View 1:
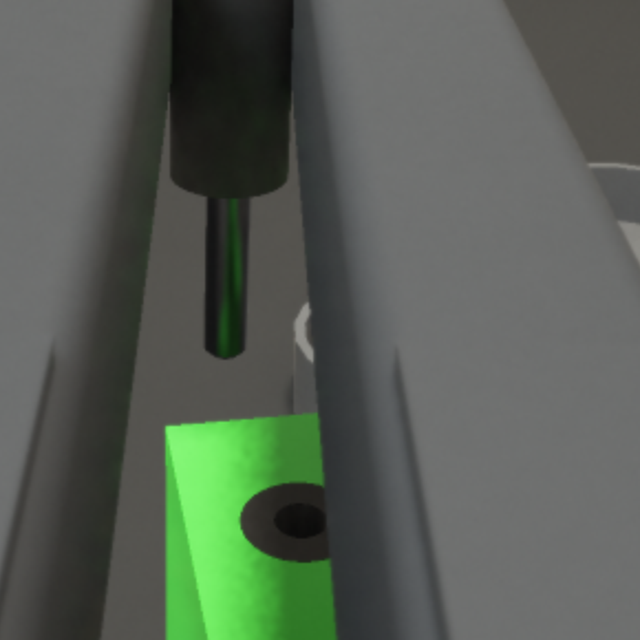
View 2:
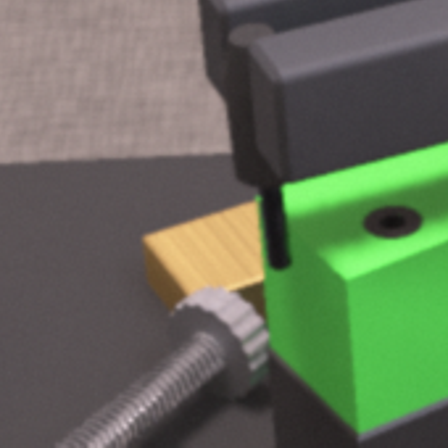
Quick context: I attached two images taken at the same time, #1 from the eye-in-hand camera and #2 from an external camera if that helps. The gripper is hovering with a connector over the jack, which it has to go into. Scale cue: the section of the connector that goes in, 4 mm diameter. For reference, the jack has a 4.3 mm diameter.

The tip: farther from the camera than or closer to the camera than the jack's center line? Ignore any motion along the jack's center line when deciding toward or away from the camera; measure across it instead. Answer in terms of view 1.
farther
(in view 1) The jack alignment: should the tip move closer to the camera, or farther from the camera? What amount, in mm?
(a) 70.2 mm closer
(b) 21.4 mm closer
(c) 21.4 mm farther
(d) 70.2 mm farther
b
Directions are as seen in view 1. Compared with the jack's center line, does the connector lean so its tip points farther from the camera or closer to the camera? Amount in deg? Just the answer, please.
closer, 1°
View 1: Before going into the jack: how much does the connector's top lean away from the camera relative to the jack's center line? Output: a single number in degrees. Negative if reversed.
1
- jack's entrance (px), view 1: x=300, y=521
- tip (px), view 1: x=225, y=351
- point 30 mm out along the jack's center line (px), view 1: x=311, y=180
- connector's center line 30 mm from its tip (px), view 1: x=231, y=46
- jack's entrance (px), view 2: x=393, y=222
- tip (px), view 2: x=280, y=266
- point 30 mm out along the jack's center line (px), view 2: x=381, y=61
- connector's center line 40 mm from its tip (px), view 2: x=252, y=45
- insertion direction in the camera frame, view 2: [0.10, 0.91, 0.41]
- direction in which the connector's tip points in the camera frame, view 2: [0.13, 0.90, 0.41]
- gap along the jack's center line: 2.1 mm
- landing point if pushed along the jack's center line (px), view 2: x=281, y=277
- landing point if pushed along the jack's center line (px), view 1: x=224, y=370
